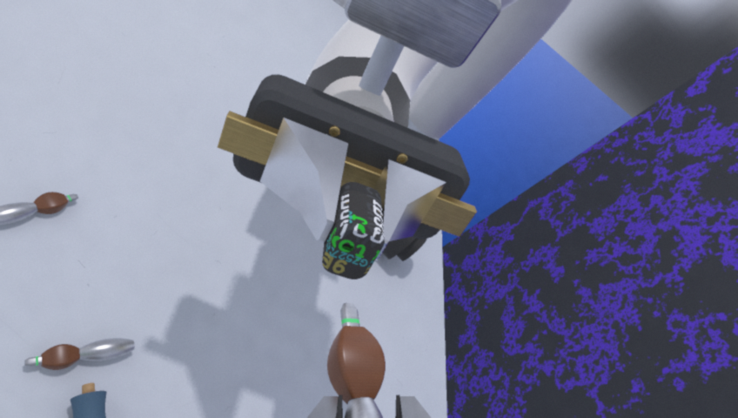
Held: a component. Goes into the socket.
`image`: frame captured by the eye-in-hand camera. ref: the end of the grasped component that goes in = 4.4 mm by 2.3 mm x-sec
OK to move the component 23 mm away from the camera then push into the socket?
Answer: No. Tilt the component's back end 7.9 degrees left and 15.7 degrees toward the camera, pivoting on its leading end. Then make that move, and slide it straight in.
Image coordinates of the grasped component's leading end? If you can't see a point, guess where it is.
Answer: [348, 304]
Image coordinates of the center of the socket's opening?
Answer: [347, 247]
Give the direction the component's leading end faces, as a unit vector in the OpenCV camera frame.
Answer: [-0.15, -0.75, 0.64]
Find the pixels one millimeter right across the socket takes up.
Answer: 2.7
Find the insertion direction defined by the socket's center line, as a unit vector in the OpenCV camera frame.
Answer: [-0.02, -0.55, 0.83]
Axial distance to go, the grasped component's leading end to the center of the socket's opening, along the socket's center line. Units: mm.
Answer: 52 mm
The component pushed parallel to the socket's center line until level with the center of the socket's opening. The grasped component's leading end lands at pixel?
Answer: [350, 192]
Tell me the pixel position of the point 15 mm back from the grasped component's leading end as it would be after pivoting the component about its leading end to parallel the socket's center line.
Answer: [347, 355]
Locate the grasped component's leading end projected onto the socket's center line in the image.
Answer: [344, 366]
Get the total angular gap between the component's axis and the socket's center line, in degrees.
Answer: 17.5
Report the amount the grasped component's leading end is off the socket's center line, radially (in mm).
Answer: 23
